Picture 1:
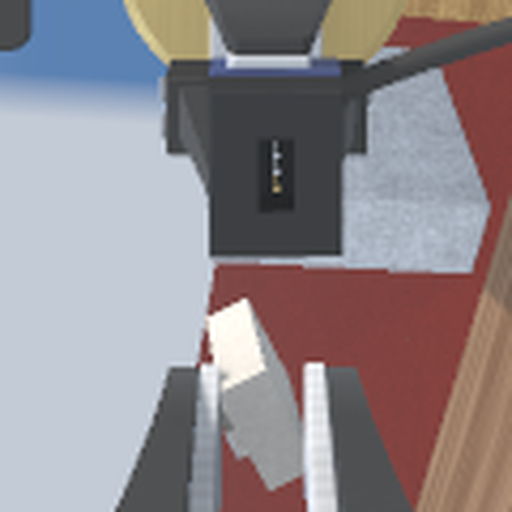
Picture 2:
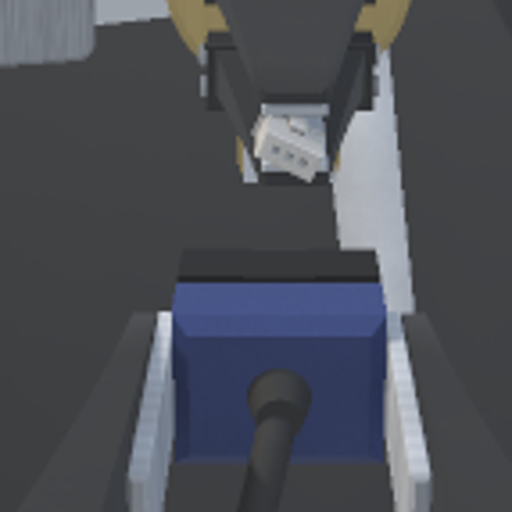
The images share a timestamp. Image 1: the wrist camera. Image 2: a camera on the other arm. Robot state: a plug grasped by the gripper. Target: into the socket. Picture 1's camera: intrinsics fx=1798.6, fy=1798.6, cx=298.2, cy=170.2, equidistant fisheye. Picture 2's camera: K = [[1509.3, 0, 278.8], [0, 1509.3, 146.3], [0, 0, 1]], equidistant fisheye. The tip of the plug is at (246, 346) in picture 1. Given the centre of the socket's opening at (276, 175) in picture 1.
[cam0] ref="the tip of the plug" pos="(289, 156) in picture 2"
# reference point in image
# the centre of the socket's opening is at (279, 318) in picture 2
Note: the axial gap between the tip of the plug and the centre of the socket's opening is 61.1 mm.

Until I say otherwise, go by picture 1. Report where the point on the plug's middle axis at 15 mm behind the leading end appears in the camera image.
(260, 401)
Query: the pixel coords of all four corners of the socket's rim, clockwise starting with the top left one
(257, 139), (294, 139), (294, 212), (257, 212)
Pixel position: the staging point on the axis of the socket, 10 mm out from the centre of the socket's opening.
(276, 196)
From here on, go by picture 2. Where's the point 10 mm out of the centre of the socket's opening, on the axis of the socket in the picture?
(279, 289)
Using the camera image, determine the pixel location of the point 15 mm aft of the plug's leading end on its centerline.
(288, 140)
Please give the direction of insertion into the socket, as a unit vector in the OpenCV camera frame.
[0.00, 0.28, -0.96]
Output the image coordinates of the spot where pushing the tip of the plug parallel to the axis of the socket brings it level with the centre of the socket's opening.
(291, 290)
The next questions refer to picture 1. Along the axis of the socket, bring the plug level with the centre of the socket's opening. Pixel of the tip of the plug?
(249, 187)
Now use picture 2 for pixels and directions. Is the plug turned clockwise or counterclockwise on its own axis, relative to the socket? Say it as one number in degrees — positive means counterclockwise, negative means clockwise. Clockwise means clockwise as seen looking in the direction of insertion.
26
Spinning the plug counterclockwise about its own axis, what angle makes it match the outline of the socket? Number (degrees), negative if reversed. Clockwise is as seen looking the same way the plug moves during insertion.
-26
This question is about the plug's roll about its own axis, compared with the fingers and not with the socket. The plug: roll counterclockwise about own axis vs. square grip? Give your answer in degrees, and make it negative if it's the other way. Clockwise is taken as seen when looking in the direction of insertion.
26
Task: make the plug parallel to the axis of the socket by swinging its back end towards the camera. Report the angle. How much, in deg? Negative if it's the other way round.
6
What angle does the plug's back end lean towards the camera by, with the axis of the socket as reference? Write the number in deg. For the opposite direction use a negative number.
-6
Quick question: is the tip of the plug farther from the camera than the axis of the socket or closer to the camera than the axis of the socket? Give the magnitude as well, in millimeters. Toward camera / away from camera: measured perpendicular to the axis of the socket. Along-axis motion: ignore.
3.8 mm closer
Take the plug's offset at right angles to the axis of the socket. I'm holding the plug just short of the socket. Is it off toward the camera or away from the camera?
It's off toward the camera.
